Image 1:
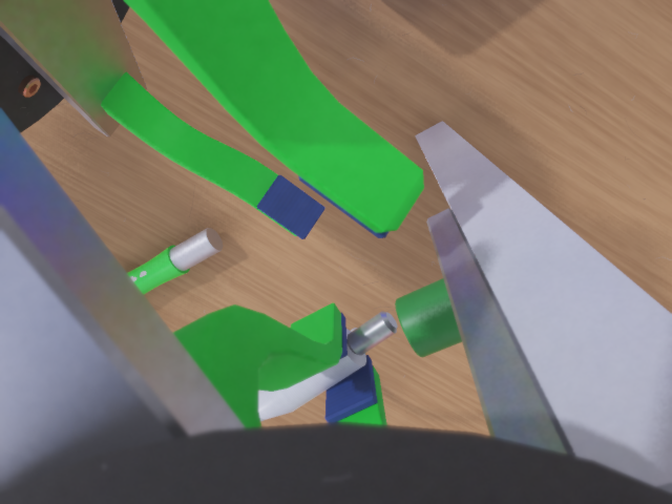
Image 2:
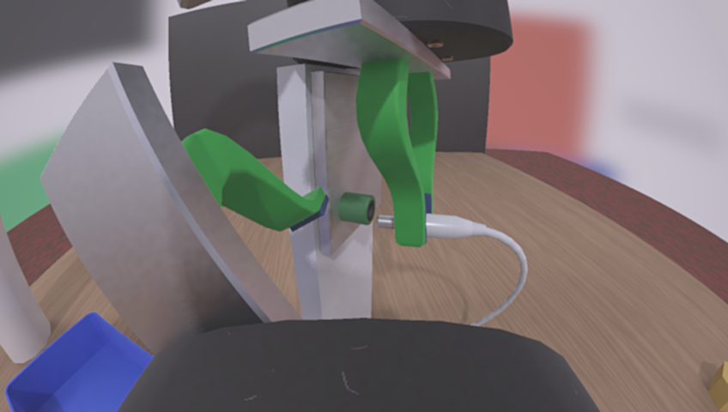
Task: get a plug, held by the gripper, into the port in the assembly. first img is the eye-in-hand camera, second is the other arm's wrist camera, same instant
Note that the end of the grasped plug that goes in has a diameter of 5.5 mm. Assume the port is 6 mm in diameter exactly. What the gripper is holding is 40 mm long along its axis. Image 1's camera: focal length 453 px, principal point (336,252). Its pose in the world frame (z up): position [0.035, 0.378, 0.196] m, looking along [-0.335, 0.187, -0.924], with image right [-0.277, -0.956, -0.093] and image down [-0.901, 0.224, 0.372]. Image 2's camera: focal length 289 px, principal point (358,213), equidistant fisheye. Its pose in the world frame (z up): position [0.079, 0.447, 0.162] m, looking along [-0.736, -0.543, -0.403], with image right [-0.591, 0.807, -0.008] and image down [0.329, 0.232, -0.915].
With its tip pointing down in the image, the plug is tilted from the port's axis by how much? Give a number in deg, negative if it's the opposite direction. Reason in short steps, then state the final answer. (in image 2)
Tip at (376,221)
30 mm back along its center line: (448,227)
If it were straight, that would be at (448,233)
The difference has a component of 5.7 px up in the image
At about 2.5 px/mm, that's 5.7 / 2.5 = 2.3 mm
Its tail end leans asin(2.3 / 30) = 4° that way, so its tip points down in the image
So: 4
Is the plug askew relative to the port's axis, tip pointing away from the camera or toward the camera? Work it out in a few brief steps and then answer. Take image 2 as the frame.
If it were straight, the plug would be seen about 73° from end-on
It's seen about 83° from end-on
Its tail end leans 83 - 73 = 10° away from the camera, so its tip points toward the camera
So: toward
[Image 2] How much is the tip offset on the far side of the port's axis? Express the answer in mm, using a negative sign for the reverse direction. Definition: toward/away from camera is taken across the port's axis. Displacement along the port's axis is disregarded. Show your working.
Image 2: tip at (376,221), port at (370,210)
Image 1: tip at (391,320), port at (408,328)
Let g be the gap along the axis, d the offset away from image 2's camera, and s the offset downward in image 2
s ≈ 4.0 mm
In image 2 it looks 3.1 mm out along the axis: 0.95 g + 0.32 d - 0.01 s = 3.1
In image 1 it looks -2.9 mm across the axis (down is positive): 0.57 d - 0.82 s = -2.9
Solving: g = 3.1 mm, d = 0.7 mm
So: 0.7
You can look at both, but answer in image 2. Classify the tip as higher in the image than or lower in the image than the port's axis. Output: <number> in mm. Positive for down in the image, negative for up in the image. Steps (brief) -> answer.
Tip at (376,221), port at (370,210)
Gap along the axis ≈ 3.1 mm
Pushed straight in, it lands at (369,219)
Its miss has a component of 9.5 px down in the image
Scale that way ≈ 2.39 px/mm
Offset = 9.5 / 2.39 = 4.0 mm
So: 4.0
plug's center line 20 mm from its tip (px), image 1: (322,366)
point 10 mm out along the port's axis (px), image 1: (365,346)
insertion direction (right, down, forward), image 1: [0.87, -0.43, -0.26]
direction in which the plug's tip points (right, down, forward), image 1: [0.75, -0.58, -0.32]
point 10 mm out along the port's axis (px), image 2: (393,214)
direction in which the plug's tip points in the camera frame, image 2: [-0.98, -0.08, 0.18]
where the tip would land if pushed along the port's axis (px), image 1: (404,314)
